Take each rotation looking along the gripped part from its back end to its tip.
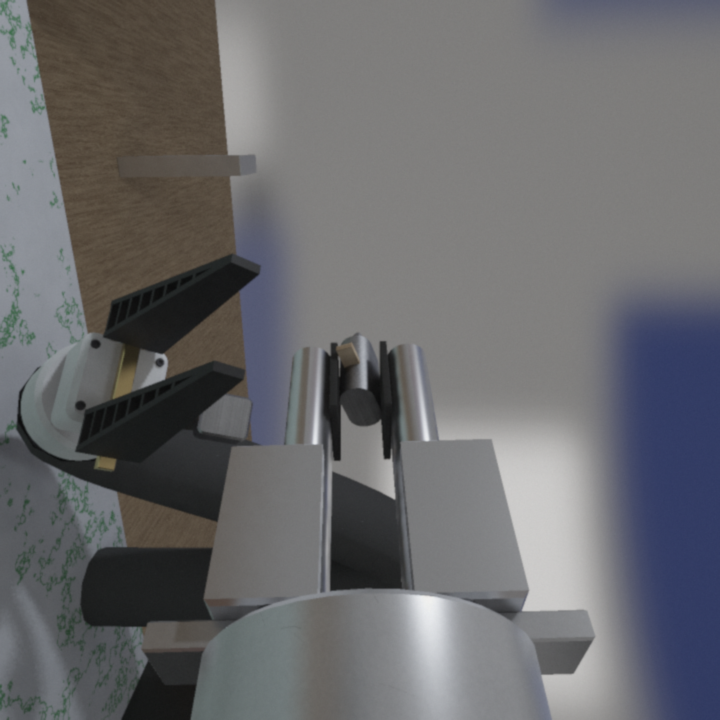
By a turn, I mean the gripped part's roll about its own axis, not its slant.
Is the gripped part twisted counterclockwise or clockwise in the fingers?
Counterclockwise
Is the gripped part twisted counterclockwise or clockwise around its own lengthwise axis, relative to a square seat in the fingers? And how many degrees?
17.0° counterclockwise
